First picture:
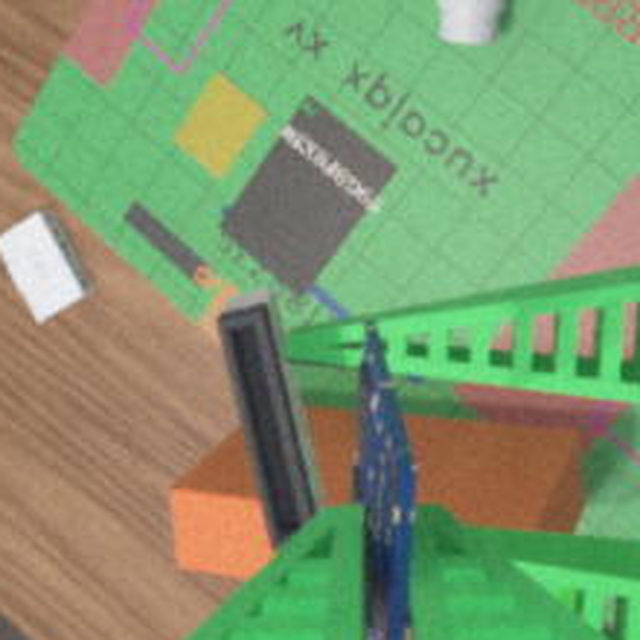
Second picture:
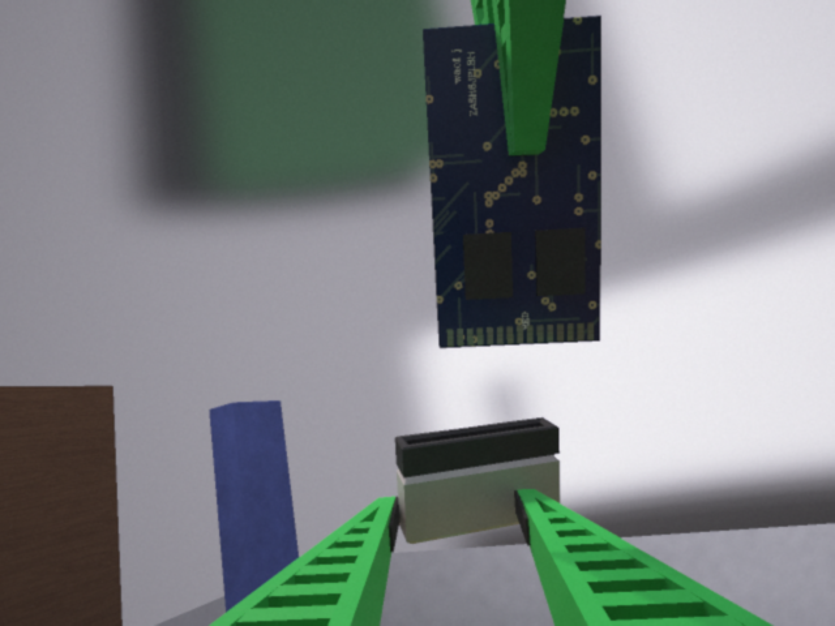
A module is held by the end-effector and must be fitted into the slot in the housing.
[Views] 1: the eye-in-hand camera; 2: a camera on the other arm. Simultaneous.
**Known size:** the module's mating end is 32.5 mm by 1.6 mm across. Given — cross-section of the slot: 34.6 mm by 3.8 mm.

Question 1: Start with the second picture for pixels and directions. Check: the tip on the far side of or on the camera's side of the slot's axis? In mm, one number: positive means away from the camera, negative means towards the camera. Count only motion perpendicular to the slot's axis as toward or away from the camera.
-14.1

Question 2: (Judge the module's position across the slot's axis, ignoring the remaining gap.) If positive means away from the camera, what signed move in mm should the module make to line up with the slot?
+14.1 mm

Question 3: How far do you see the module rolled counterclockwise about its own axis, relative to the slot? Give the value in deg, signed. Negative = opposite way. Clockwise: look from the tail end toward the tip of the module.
-17

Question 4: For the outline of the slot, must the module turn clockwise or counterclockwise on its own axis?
counterclockwise

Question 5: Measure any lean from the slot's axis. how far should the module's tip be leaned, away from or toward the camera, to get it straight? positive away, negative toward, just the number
-3°

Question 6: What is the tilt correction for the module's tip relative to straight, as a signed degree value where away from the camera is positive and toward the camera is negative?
-3°

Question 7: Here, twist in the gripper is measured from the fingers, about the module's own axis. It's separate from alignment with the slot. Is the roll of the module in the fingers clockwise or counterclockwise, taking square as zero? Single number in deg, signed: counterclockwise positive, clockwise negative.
-7
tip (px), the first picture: (362, 434)
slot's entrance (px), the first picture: (267, 431)
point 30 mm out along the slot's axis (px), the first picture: (248, 497)
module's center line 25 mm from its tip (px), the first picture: (372, 500)
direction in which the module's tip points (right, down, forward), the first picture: [0.02, -0.03, 1.00]
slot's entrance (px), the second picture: (477, 431)
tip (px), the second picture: (518, 344)
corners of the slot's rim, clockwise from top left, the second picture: (405, 437), (539, 419), (547, 424), (409, 443)
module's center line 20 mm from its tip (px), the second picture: (516, 245)
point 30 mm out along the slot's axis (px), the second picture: (473, 306)
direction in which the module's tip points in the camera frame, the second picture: [0.06, 0.98, 0.16]
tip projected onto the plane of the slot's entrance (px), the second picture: (520, 455)
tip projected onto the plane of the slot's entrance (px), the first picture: (362, 390)

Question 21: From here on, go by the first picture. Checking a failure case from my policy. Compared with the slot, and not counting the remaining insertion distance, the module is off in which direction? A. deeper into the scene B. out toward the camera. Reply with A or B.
B
